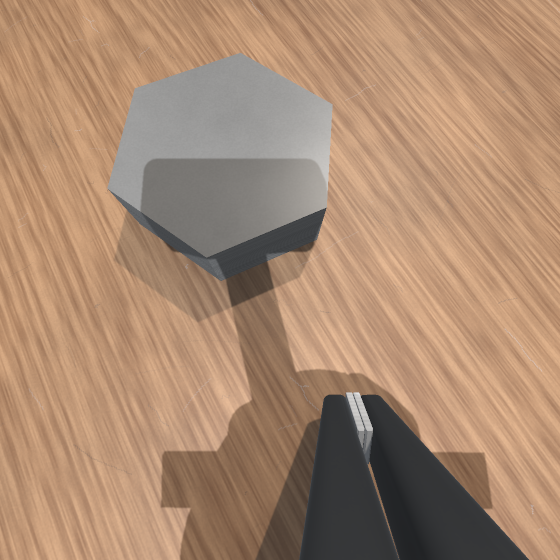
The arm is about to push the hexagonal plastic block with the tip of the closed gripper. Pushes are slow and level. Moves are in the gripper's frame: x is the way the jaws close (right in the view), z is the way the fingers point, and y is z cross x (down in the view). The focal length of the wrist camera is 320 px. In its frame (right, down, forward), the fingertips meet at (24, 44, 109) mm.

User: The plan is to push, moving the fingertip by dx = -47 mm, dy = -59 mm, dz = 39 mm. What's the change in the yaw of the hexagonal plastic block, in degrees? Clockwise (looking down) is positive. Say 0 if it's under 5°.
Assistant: 18
